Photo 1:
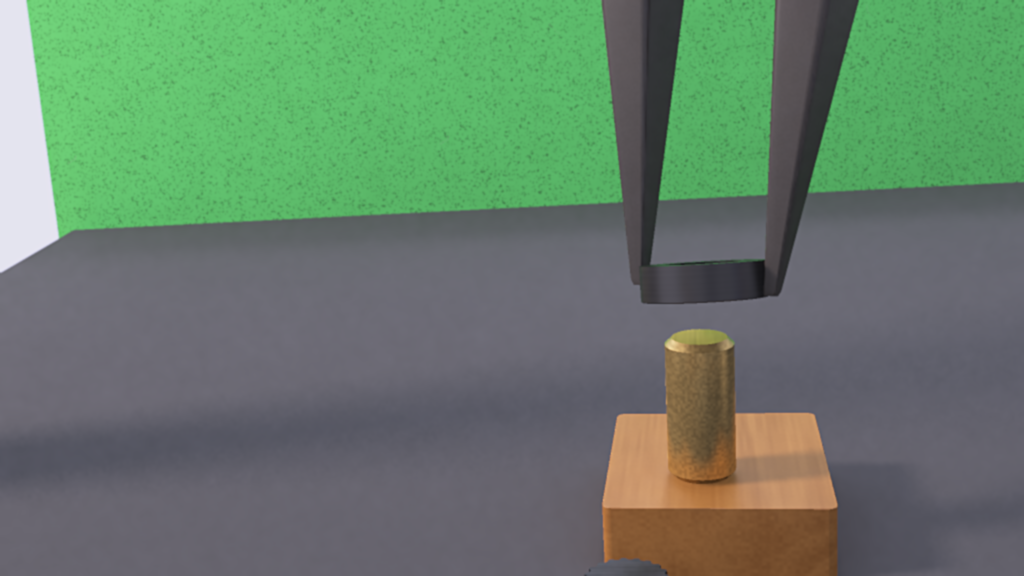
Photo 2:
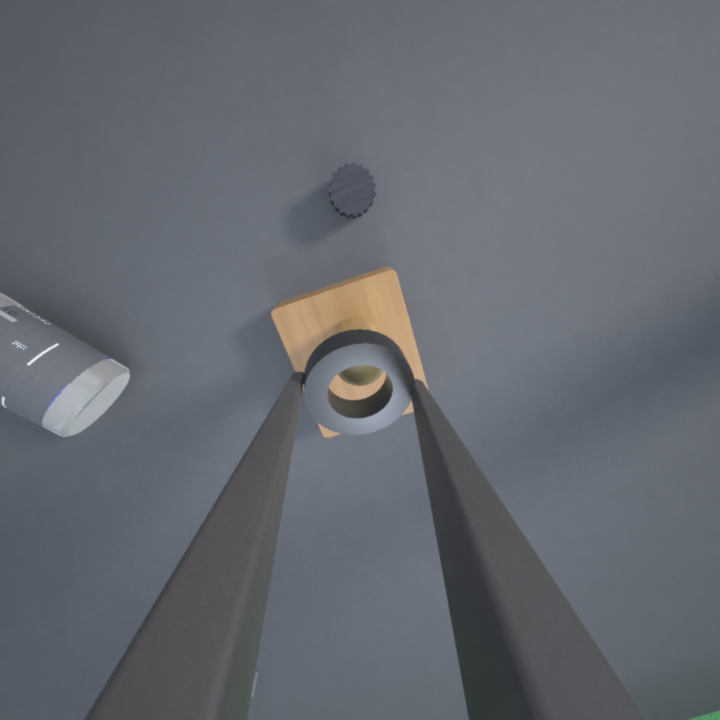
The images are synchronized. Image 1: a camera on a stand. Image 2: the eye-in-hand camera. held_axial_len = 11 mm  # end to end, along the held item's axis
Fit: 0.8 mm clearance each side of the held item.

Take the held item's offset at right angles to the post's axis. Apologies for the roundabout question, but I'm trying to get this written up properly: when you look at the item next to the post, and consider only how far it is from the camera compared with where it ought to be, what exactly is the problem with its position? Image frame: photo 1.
It's too close to the camera
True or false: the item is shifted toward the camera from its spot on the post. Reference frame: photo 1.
True
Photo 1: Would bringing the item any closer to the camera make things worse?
Yes
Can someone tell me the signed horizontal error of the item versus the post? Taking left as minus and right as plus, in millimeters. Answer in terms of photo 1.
+1.9 mm
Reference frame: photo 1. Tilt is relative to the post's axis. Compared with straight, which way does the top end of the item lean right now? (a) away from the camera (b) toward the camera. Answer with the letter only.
a
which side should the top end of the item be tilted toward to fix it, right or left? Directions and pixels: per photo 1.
right
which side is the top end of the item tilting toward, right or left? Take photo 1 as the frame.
left
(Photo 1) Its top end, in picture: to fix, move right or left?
right
